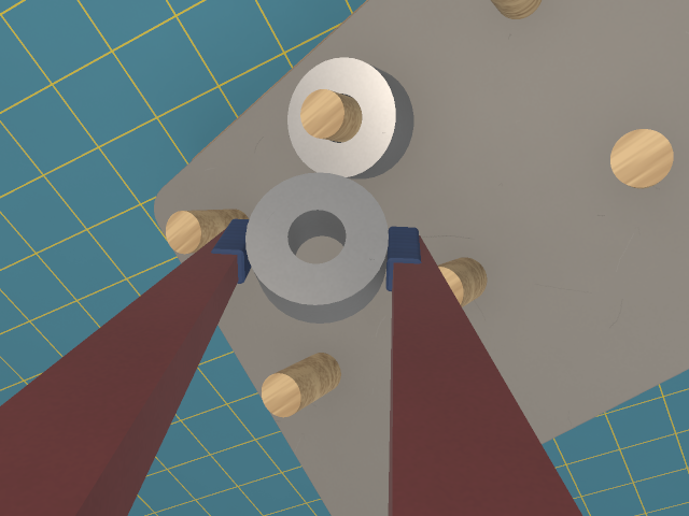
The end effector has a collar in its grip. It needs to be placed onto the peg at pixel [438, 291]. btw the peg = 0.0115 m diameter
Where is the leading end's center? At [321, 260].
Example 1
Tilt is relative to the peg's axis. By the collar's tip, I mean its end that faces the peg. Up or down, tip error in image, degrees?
Down 18°

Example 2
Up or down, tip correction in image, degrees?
Up 18°

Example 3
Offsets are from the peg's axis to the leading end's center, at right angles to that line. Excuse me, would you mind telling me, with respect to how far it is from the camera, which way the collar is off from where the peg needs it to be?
Too far from the camera

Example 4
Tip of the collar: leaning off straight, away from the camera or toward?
Away

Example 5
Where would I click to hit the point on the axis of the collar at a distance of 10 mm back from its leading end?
[318, 244]

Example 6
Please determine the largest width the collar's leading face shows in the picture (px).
130 px

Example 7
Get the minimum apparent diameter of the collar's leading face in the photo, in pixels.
121 px

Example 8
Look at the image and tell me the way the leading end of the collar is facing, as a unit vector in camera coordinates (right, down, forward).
[0.03, 0.34, 0.94]

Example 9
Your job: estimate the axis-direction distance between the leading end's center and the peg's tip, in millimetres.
9 mm

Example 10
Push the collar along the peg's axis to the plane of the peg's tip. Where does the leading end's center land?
[338, 257]
